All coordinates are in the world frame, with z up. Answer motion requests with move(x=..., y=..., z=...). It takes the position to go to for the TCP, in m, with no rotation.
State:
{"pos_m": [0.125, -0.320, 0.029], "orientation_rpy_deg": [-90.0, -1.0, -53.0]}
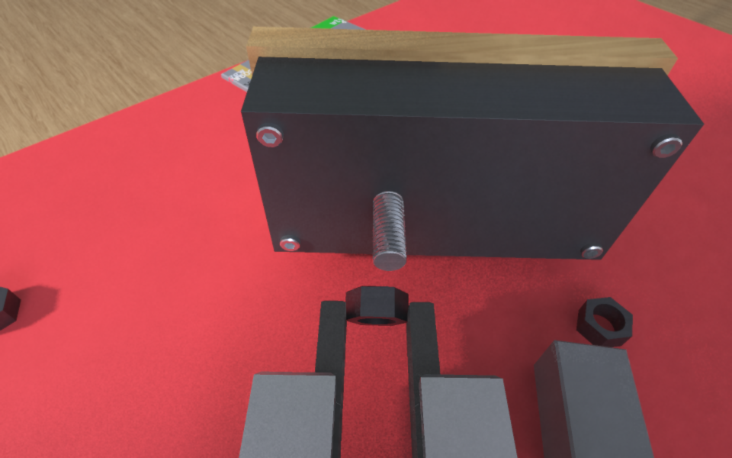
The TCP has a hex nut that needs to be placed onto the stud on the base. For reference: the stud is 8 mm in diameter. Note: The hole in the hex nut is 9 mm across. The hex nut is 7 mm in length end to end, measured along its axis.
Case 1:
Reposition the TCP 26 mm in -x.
move(x=0.099, y=-0.320, z=0.029)
